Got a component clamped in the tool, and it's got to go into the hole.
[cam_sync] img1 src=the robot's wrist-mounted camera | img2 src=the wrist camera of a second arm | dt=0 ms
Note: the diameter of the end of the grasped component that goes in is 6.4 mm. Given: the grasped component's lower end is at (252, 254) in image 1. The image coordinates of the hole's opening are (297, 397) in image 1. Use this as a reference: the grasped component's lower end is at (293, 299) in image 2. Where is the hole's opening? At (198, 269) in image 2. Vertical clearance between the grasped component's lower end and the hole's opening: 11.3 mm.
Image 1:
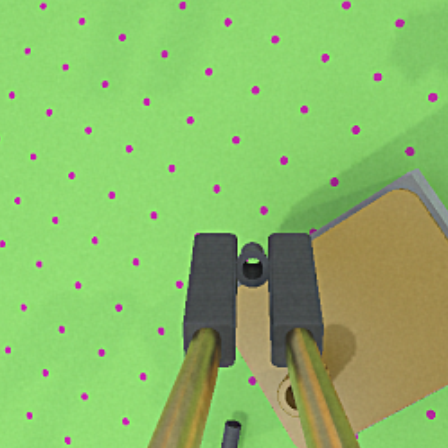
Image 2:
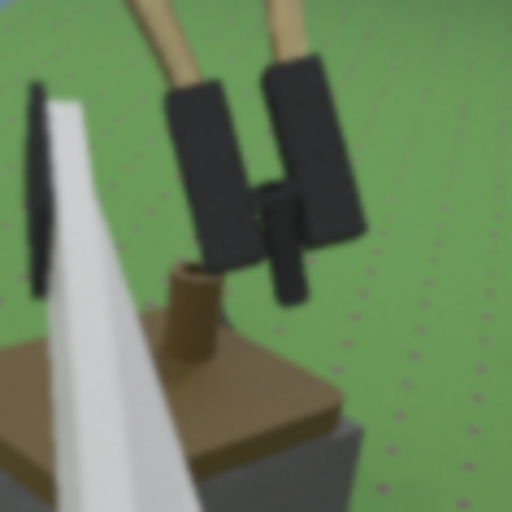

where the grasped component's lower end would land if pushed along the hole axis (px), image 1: (264, 248)
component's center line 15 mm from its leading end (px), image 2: (278, 220)
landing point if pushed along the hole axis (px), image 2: (284, 358)
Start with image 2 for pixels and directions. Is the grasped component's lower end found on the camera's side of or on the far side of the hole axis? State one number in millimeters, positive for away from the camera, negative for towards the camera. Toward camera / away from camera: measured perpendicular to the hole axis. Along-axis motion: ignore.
-37
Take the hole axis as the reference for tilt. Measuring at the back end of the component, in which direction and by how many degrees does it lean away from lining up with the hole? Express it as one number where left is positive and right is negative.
+17°
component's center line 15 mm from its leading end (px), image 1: (252, 264)
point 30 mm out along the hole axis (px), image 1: (266, 443)
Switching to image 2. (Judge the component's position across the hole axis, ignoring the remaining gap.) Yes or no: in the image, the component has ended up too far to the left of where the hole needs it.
No
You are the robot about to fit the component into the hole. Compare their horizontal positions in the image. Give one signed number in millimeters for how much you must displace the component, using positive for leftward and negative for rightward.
+19 mm
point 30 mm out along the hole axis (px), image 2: (213, 127)
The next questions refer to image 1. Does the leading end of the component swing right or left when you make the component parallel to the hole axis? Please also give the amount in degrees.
17 deg right
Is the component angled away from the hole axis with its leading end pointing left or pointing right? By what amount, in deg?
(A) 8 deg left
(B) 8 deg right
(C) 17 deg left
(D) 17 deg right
C
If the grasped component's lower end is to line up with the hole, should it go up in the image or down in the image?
down
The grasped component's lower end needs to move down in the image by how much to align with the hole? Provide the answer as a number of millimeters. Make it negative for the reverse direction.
+40
